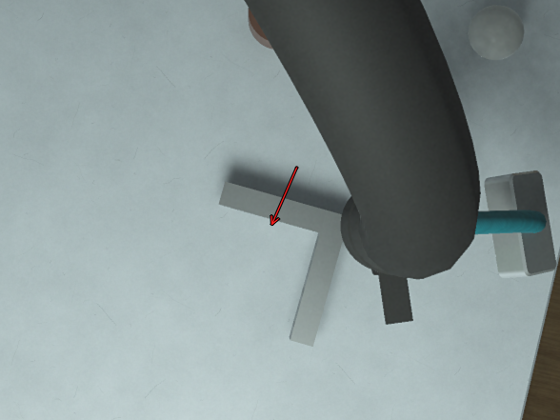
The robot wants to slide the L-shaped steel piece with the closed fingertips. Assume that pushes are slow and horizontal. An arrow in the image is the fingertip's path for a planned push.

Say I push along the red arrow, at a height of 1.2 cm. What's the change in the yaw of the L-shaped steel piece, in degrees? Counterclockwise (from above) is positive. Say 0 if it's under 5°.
21
